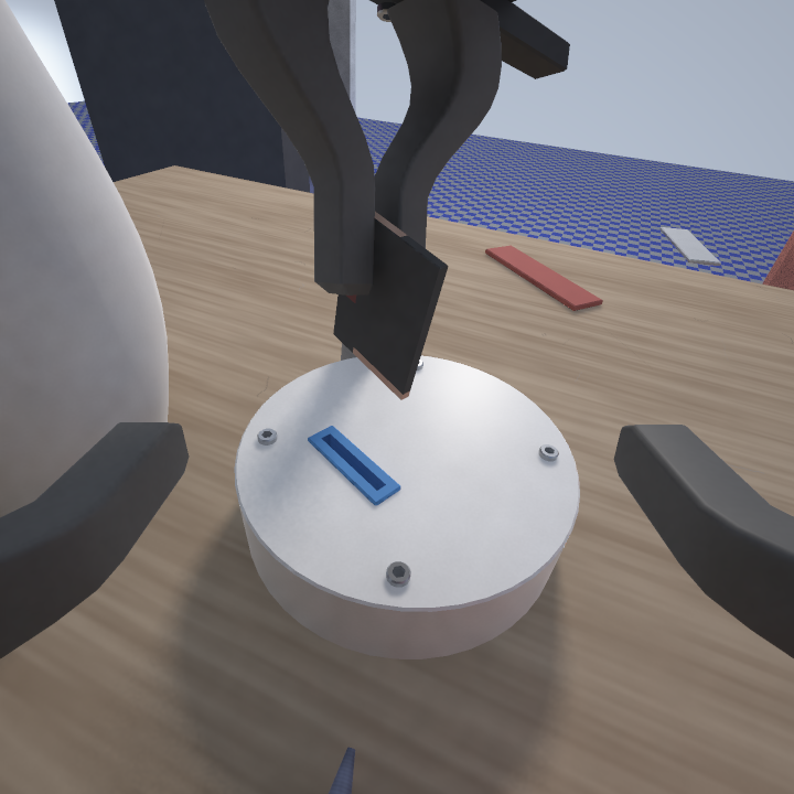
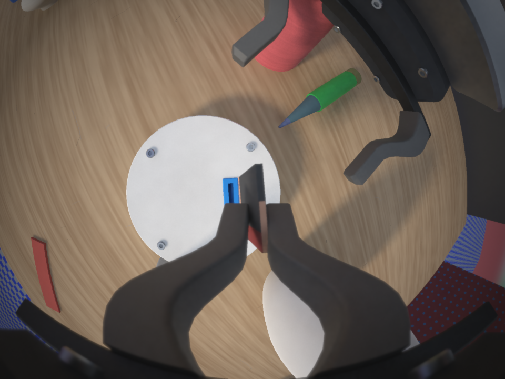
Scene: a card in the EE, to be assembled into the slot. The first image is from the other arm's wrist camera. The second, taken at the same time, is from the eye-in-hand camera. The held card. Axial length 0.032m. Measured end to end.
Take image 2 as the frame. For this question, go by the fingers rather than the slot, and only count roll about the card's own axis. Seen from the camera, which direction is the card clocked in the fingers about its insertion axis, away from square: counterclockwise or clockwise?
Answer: counterclockwise
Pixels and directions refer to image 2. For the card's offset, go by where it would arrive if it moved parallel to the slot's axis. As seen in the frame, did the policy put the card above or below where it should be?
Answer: Above
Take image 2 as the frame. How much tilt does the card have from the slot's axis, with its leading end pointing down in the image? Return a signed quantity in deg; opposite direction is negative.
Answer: 10.6
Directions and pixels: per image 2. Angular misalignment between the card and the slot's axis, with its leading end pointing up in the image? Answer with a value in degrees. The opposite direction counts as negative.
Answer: -10.6
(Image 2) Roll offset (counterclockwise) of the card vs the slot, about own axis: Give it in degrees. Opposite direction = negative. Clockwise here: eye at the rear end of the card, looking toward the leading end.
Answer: 0.0
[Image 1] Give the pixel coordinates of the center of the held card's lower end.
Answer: [369, 364]
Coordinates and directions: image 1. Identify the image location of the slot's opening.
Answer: [352, 460]
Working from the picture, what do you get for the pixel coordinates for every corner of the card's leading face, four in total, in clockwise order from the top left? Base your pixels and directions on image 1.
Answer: [333, 334], [340, 332], [408, 397], [401, 401]
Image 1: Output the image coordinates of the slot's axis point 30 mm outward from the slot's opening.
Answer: [352, 373]
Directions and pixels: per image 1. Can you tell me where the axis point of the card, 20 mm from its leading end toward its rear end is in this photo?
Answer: [384, 288]
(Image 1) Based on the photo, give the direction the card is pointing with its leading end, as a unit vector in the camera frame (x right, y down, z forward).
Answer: [-0.19, 0.67, 0.72]
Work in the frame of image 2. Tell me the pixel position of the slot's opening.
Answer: [231, 204]
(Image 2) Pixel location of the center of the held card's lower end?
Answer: [242, 205]
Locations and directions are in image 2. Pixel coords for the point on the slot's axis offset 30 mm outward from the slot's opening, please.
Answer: [240, 217]
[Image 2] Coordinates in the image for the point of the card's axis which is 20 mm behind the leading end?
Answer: [253, 207]
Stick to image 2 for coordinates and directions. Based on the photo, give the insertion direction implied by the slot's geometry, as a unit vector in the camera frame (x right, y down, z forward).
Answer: [-0.24, -0.14, 0.96]
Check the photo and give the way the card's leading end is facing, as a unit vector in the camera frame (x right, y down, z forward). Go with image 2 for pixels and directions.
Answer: [-0.23, 0.04, 0.97]
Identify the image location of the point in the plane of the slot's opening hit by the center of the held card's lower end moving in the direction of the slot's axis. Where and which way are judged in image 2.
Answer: [231, 193]
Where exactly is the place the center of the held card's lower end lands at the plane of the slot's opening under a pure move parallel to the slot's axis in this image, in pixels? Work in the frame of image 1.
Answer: [366, 475]
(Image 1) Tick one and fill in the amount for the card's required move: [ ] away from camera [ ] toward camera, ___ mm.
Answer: Away from camera, 5.3 mm
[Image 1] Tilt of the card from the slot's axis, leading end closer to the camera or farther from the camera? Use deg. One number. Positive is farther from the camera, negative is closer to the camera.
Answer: 8.1
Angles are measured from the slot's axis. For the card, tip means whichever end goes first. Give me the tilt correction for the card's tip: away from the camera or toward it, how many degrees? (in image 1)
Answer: Toward the camera, 8.1°
